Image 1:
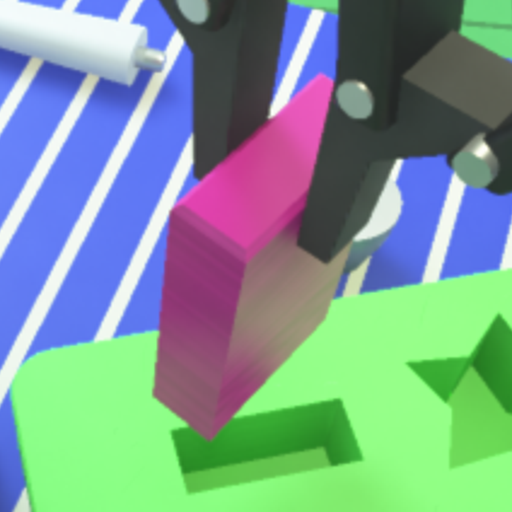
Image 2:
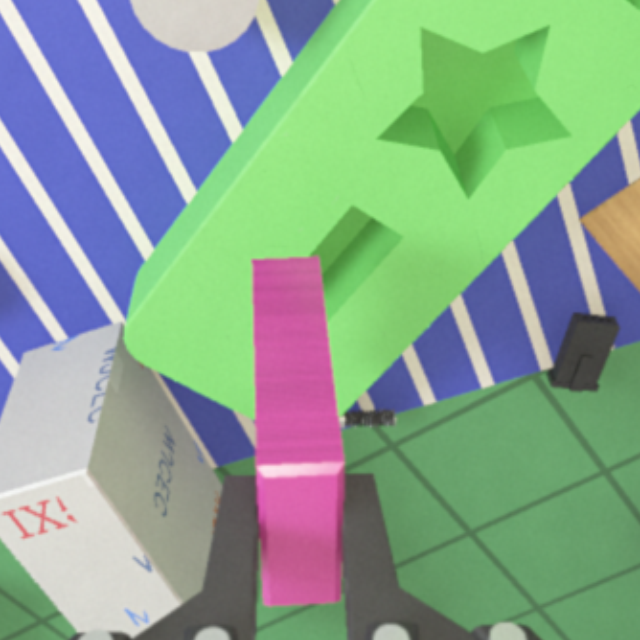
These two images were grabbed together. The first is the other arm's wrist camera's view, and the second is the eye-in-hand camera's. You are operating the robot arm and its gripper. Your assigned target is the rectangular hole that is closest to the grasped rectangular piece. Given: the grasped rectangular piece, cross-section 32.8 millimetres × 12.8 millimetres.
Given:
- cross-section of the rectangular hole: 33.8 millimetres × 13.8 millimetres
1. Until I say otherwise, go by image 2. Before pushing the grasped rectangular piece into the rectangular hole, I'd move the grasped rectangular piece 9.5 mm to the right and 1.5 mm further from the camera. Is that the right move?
No. Swing the grasped rectangular piece's tail end 2° to the left, pivoting on its leading end. Twist it 36° clockwise, as seen from its tail end. Then make that move, and slide it straight in.
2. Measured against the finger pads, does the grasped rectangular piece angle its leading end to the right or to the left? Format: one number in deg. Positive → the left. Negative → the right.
+2
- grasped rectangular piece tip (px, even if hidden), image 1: [240, 360]
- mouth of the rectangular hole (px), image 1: [266, 444]
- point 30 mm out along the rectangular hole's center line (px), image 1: [288, 358]
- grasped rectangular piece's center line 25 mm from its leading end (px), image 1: [258, 281]
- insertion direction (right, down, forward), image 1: [0.00, 0.53, 0.85]
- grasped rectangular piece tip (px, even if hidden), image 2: [286, 321]
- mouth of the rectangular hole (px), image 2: [330, 275]
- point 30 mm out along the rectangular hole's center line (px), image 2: [336, 364]
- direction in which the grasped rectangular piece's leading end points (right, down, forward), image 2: [-0.06, -0.58, 0.81]
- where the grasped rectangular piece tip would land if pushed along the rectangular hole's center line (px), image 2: [286, 271]
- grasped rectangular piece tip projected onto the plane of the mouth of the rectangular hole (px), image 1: [230, 410]
